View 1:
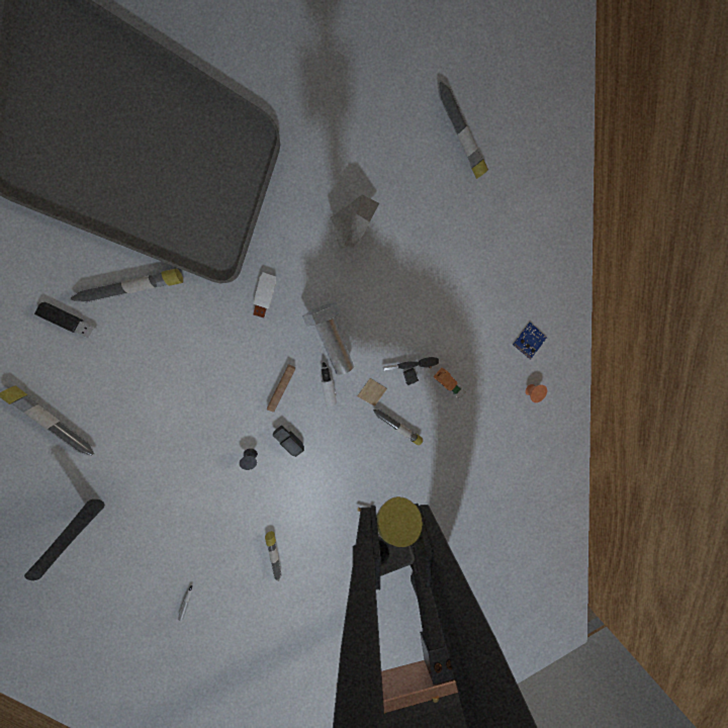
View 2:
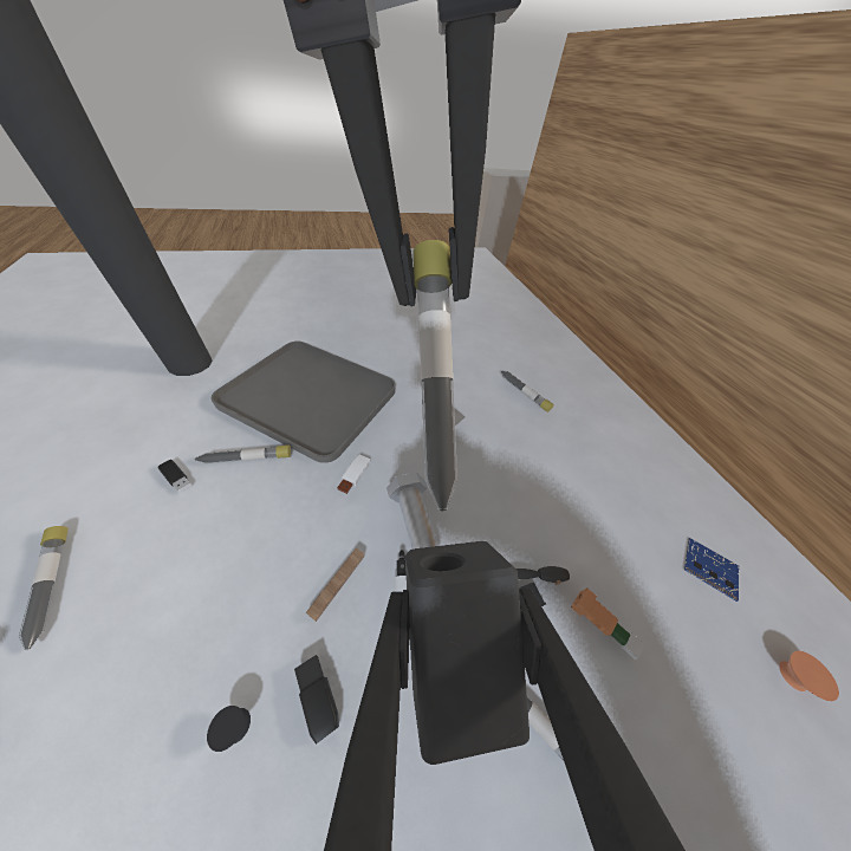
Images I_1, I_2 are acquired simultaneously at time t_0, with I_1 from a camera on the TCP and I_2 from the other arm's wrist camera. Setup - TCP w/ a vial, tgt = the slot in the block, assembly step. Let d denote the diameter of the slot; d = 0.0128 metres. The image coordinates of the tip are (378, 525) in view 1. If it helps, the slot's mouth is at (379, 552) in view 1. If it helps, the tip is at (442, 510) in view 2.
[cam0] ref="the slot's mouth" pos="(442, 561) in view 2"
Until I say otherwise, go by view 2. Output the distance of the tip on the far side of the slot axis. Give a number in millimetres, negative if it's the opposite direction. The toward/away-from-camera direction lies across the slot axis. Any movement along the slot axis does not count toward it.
14.6

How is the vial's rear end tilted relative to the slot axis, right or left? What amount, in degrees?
1.3 degrees right
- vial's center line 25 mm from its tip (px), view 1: (382, 524)
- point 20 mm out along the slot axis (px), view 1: (381, 554)
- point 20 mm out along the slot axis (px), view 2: (438, 497)
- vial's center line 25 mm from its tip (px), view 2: (439, 441)
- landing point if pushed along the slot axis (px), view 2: (444, 545)
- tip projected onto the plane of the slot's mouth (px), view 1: (378, 525)

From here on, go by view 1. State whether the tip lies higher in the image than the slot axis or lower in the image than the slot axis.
higher
